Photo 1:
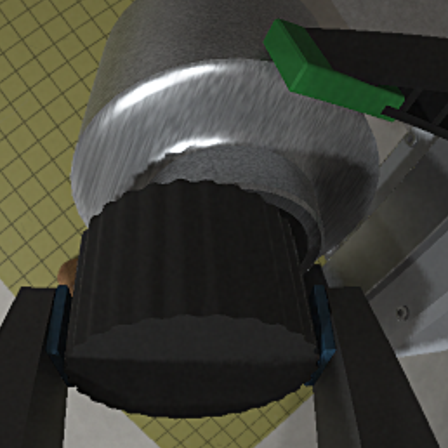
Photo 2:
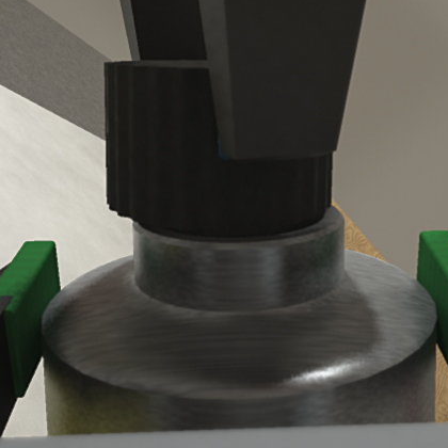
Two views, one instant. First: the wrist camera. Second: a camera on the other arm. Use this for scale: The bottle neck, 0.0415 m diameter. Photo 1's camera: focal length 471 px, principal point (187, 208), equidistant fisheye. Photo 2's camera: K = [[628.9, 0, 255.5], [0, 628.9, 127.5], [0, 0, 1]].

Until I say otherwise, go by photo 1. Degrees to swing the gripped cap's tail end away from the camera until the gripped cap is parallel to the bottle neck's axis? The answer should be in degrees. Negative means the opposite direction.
1
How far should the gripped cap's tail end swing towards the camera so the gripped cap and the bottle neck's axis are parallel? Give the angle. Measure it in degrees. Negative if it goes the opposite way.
-1
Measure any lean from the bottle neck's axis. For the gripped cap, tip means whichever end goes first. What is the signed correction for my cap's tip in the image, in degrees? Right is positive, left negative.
2°
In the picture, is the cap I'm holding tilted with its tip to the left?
Yes
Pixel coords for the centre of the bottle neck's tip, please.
(231, 253)
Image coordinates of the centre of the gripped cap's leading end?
(187, 258)
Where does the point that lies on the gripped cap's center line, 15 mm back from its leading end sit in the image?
(189, 317)
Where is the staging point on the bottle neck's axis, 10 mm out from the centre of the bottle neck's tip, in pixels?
(234, 291)
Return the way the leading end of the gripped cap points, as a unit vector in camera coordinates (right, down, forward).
[-0.03, -0.72, 0.69]
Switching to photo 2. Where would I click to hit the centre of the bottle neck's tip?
(238, 213)
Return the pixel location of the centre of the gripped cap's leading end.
(220, 198)
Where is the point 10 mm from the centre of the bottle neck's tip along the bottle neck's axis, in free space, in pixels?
(237, 163)
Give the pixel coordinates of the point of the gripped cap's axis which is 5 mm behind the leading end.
(220, 175)
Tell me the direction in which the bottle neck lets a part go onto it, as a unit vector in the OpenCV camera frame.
[0.02, 0.99, 0.12]
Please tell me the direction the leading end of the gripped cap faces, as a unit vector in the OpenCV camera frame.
[-0.01, 0.99, 0.14]
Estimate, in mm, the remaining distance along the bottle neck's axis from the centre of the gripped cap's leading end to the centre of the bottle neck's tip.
1 mm
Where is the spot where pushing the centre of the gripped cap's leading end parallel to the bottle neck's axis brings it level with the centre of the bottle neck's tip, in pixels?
(220, 203)
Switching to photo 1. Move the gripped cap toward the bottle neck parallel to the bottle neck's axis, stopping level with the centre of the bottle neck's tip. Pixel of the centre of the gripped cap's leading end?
(187, 254)
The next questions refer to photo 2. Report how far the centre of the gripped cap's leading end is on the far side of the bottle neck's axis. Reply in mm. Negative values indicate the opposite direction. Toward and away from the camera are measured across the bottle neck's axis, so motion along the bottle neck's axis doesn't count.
9
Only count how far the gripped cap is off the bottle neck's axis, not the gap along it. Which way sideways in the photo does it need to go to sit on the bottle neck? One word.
right
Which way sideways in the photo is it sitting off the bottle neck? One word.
left
